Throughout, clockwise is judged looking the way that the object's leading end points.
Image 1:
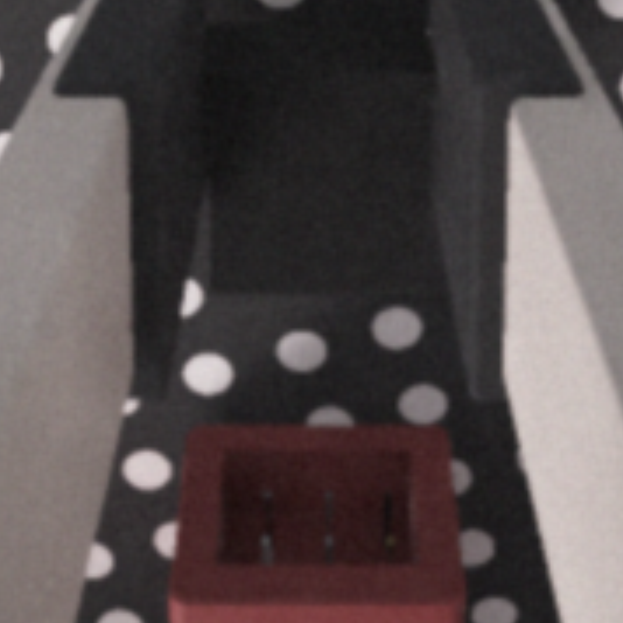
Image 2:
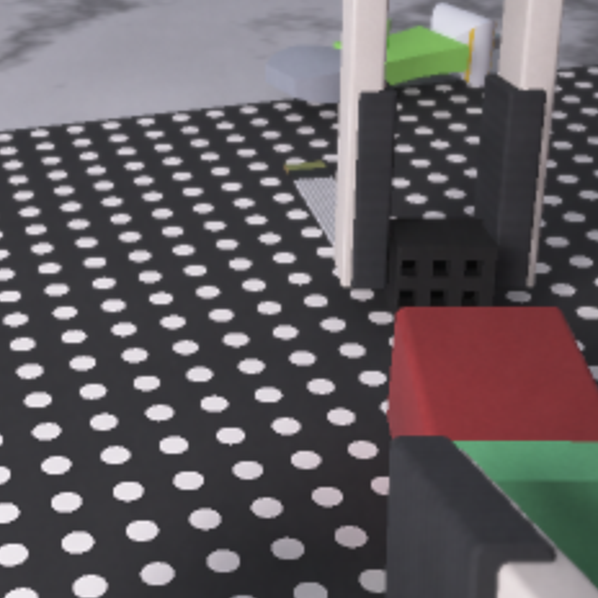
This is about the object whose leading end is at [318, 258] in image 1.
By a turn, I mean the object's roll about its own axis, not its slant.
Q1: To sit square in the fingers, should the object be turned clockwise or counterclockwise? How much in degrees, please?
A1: clockwise, 1 degree
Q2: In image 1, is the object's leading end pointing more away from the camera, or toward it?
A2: away
